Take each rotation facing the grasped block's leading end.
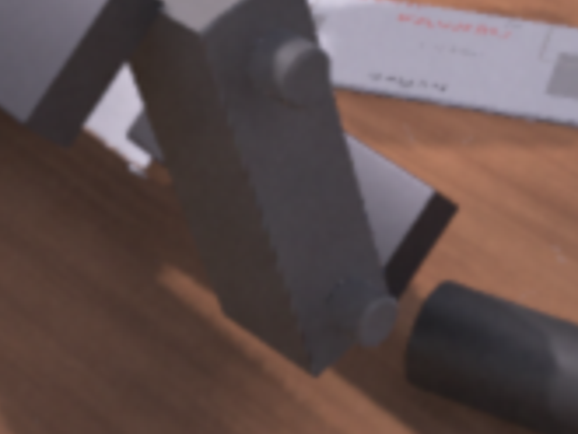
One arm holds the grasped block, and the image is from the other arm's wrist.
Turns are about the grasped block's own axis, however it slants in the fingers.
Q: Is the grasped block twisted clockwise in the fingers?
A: Yes
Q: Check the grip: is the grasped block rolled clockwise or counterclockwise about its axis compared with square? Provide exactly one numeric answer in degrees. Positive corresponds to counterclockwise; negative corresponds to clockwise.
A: -28
